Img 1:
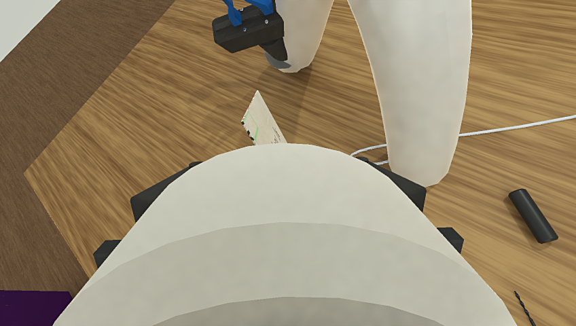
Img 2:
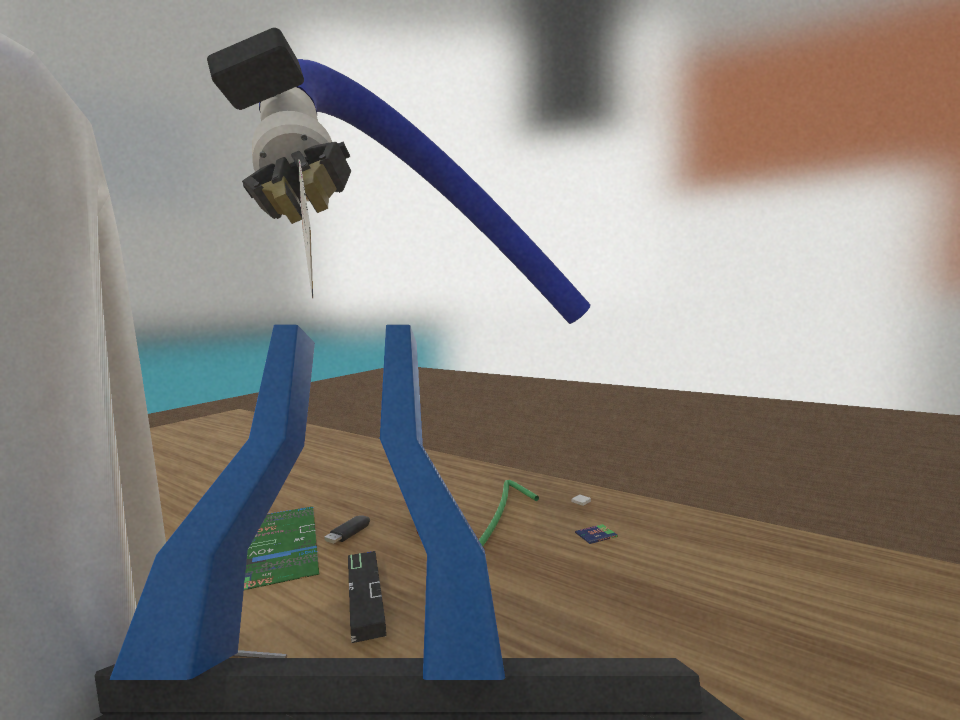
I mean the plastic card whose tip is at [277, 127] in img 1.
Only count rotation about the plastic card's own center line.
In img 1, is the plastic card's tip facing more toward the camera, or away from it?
away
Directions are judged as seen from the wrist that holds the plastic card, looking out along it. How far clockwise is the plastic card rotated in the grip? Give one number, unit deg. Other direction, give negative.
-27
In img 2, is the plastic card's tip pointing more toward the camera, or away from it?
toward
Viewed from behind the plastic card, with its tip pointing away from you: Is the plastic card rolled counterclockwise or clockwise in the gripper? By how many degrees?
counterclockwise, 27°
